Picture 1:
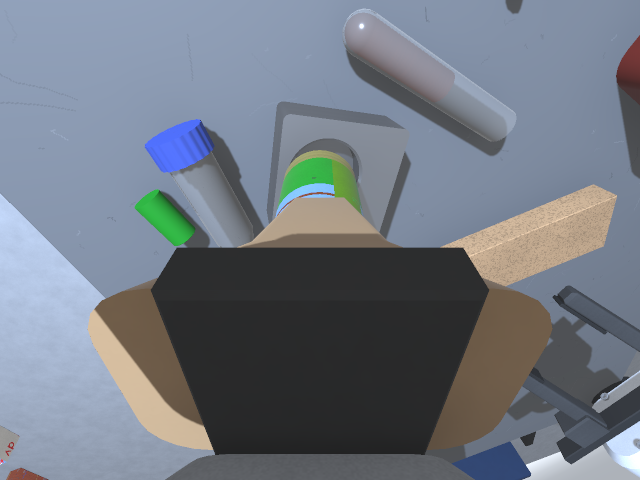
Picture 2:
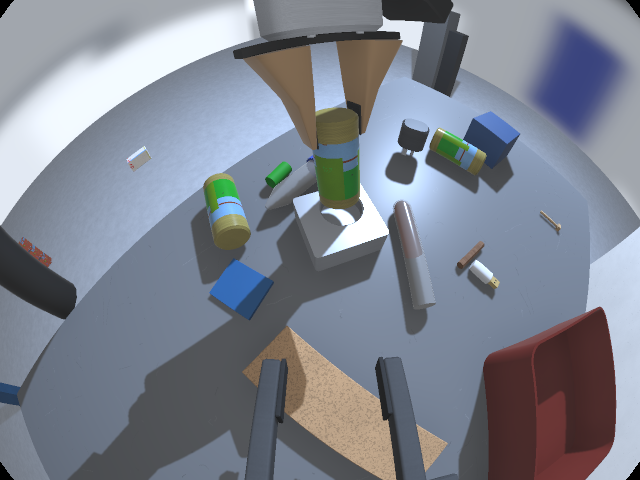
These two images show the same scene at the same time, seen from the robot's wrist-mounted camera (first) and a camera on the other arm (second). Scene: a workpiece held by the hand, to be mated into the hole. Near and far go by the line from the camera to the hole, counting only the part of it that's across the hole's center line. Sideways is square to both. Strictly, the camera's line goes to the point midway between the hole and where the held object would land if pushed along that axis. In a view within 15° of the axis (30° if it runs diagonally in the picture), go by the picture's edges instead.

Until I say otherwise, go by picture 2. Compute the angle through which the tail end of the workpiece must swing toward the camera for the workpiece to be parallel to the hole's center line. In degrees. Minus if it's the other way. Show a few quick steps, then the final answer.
If it were straight, the workpiece would be seen about 40° from end-on
It's seen about 50° from end-on
Its tail end leans 50 - 40 = 10° away from the camera, so its leading end points toward the camera
Final answer: 10
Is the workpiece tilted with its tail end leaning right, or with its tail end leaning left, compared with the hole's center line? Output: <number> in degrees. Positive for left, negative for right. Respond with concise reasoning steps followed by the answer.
Leading end at (339, 197)
50 mm back along its center line: (335, 149)
If it were straight, that would be at (343, 155)
The difference has a component of 8.5 px left
At about 1.3 px/mm, that's 8.5 / 1.3 = 6.5 mm
Its tail end leans asin(6.5 / 50) = 7° that way, so its leading end points right
Final answer: 7
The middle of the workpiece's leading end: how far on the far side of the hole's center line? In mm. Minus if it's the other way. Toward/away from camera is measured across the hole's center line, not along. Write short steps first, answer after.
Picture 2: leading end at (339, 197), hole at (341, 207)
Picture 1: leading end at (319, 183), hole at (325, 177)
Let g be the gap along the axis, d the offset away from picture 2's camera, and s the offset to the right in picture 2
s ≈ -2.8 mm
In picture 2 it looks 8.6 mm out along the axis: 0.61 g + 0.79 d + 0.01 s = 8.6
In picture 1 it looks 1.5 mm out along the axis: 0.45 g - 0.81 d - 0.36 s = 1.5
Solving: g = 8.7 mm, d = 4.2 mm
Final answer: 4.2
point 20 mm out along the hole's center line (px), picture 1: (334, 193)
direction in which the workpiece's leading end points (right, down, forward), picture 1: [0.00, -0.56, 0.83]
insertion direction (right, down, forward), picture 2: [0.00, 0.50, 0.87]
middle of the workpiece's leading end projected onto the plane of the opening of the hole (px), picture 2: (339, 203)
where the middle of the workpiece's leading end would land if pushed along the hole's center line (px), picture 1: (316, 177)
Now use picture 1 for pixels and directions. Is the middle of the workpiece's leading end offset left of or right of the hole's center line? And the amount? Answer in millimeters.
4.3 mm left
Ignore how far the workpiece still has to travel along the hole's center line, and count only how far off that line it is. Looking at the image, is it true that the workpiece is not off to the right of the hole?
Yes
